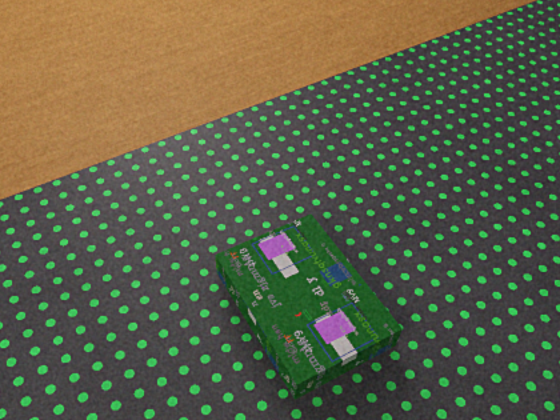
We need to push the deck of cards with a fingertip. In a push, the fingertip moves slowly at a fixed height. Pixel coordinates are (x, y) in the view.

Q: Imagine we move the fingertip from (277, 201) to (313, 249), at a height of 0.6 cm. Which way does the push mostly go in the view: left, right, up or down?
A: down

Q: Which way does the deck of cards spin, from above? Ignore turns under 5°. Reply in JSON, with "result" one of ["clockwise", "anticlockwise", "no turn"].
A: {"result": "clockwise"}
